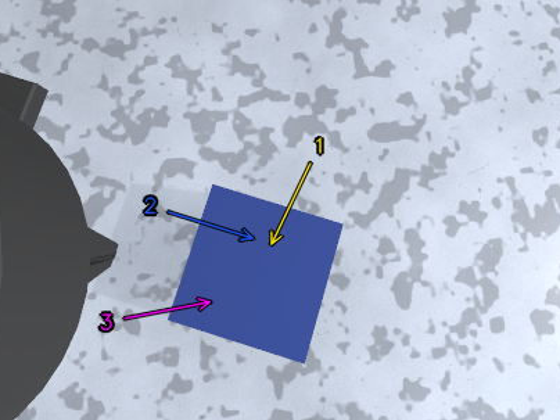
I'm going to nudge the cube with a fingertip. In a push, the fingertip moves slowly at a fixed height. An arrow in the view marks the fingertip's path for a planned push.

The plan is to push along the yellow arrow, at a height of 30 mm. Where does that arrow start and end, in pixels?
From (310, 163) to (271, 243)

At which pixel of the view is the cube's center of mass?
(259, 266)

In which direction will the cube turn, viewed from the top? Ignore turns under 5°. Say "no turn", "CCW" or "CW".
no turn
